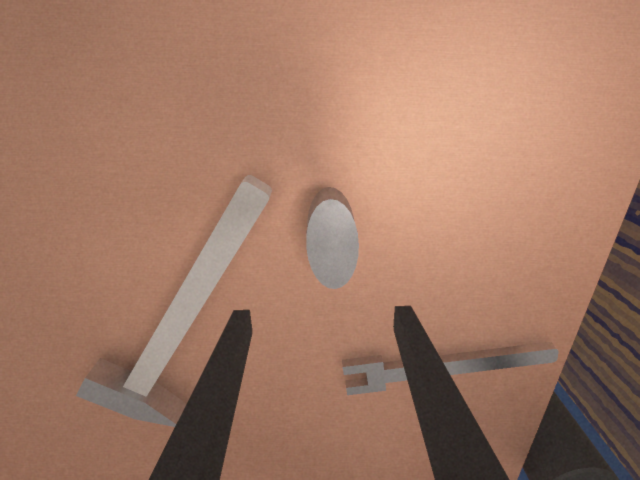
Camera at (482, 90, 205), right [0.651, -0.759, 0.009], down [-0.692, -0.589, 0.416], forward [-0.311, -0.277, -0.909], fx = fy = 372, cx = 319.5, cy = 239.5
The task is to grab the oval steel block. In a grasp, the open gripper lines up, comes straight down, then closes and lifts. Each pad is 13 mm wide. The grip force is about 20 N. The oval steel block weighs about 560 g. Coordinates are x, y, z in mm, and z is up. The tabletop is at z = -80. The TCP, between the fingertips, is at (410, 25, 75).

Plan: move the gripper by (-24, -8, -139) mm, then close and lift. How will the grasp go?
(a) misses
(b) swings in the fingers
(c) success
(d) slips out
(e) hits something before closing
e
